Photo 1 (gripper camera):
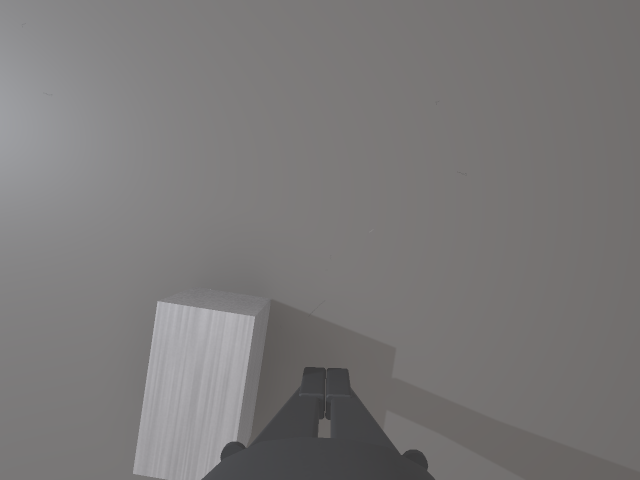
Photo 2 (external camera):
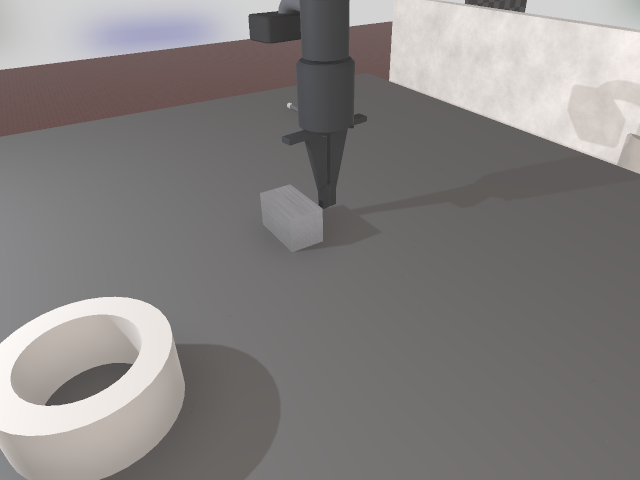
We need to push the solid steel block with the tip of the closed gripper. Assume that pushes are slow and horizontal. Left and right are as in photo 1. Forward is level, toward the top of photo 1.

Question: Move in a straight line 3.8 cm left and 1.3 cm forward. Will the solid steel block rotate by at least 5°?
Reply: Yes.
